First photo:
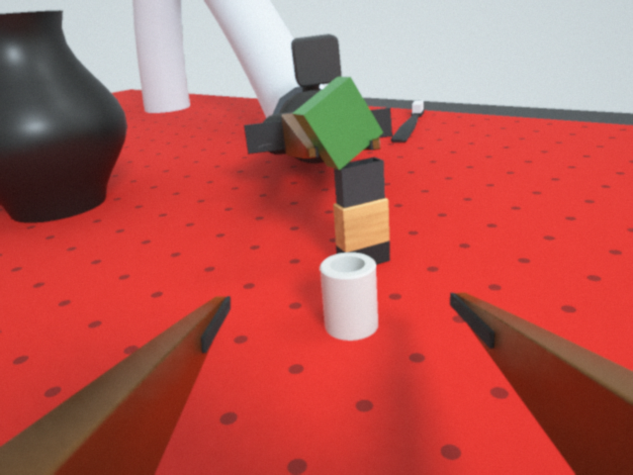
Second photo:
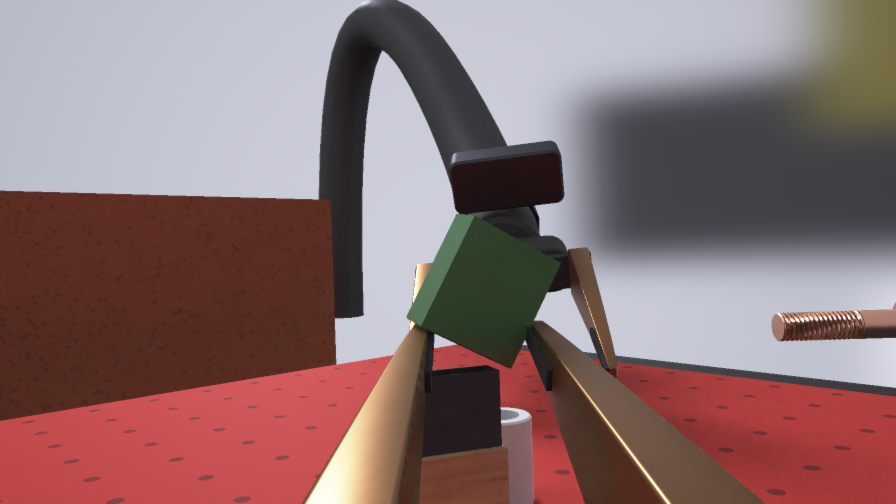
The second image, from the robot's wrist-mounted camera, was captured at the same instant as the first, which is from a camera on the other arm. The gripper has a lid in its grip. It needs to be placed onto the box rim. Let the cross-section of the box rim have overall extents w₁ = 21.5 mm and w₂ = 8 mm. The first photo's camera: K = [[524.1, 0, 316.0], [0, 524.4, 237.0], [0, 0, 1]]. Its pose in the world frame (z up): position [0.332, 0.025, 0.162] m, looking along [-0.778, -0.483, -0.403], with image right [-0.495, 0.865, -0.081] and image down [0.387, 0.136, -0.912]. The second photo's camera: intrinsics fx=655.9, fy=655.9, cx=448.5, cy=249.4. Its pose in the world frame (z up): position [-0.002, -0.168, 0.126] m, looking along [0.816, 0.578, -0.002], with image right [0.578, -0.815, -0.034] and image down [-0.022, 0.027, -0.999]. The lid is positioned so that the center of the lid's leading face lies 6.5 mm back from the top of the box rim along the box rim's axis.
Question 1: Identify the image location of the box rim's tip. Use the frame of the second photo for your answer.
(451, 371)
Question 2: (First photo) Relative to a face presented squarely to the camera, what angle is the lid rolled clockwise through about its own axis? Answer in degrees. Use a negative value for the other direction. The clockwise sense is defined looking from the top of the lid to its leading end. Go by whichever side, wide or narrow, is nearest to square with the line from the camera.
-20
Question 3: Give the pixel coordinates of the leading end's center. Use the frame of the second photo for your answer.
(457, 343)
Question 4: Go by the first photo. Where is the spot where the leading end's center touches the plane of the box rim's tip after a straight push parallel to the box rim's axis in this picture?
(355, 164)
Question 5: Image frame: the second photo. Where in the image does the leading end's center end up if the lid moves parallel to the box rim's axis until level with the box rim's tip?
(458, 369)
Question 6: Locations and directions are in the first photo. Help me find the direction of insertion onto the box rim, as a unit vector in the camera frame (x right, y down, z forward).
[0.08, 0.91, 0.40]
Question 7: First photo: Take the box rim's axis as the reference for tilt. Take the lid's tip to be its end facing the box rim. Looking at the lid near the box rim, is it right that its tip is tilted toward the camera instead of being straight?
No
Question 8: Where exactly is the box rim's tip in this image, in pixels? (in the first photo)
(358, 162)
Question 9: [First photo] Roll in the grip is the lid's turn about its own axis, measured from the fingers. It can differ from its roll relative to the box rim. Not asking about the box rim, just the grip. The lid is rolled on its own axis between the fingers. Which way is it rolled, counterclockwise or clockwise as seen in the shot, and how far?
Counterclockwise, 22°
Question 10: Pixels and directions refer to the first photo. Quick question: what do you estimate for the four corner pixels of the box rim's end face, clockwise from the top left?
(333, 165), (374, 156), (383, 160), (341, 169)
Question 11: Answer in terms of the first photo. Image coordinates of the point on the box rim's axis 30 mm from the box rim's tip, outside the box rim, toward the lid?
(355, 94)
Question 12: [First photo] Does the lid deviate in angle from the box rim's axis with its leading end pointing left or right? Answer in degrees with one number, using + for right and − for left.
+27
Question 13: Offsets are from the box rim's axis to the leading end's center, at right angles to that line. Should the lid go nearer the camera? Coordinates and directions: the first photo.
No
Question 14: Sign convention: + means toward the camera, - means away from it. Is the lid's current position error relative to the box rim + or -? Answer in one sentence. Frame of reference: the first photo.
The error is +.
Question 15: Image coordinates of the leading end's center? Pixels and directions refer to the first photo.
(355, 150)
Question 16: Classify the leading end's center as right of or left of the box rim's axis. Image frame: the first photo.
Left
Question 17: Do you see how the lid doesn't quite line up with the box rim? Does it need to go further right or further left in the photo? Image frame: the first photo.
It needs to go further right.
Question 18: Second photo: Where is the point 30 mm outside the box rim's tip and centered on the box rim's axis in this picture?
(447, 247)
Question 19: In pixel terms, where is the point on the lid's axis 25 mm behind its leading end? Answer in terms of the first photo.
(325, 102)
